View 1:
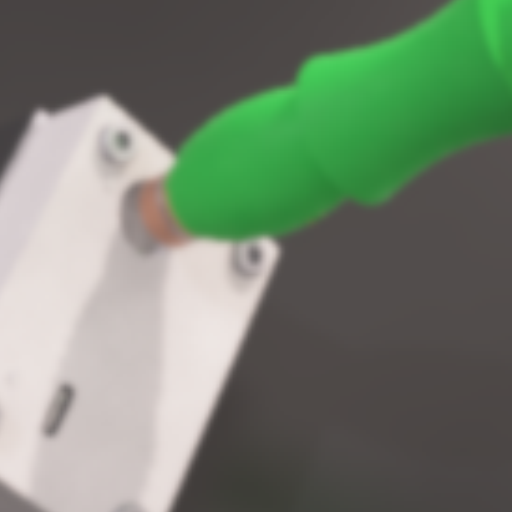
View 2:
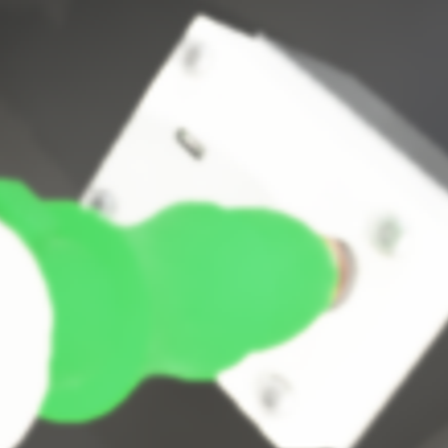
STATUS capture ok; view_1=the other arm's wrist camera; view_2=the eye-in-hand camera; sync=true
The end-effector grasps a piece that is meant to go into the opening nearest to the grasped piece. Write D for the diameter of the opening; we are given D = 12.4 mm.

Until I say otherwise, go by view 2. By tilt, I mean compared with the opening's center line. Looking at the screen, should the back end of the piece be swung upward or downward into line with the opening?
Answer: upward
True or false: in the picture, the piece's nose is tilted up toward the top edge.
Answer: True
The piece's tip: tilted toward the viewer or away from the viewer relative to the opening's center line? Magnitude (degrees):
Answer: 11 deg away
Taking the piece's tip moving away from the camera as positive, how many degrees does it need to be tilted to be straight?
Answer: -11°
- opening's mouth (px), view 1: (150, 217)
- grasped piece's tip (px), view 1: (165, 213)
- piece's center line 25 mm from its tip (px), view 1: (290, 156)
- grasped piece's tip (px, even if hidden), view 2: (311, 270)
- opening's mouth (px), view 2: (324, 273)
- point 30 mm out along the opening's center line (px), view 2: (199, 249)
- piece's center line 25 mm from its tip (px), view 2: (232, 282)
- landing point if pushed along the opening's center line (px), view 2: (324, 273)
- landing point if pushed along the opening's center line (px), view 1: (150, 217)
